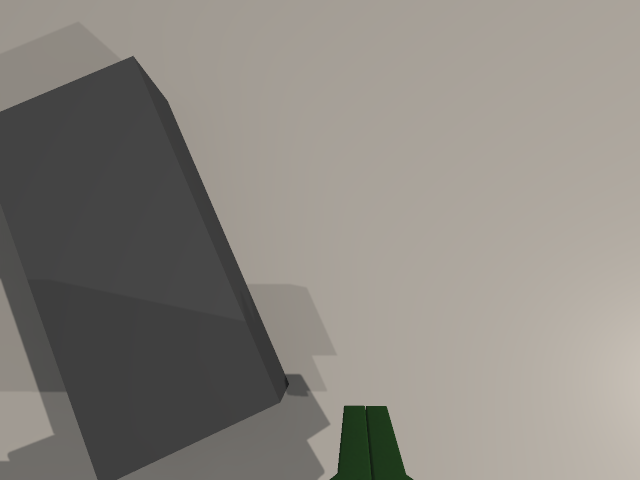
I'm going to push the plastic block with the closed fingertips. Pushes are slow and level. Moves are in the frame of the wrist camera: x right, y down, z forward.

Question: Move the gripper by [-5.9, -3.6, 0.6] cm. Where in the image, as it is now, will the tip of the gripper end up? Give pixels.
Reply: [143, 284]

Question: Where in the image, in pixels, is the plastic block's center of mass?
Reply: [139, 261]

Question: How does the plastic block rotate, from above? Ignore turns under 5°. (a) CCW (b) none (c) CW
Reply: c

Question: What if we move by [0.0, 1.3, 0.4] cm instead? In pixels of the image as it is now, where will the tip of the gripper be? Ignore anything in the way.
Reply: [362, 469]
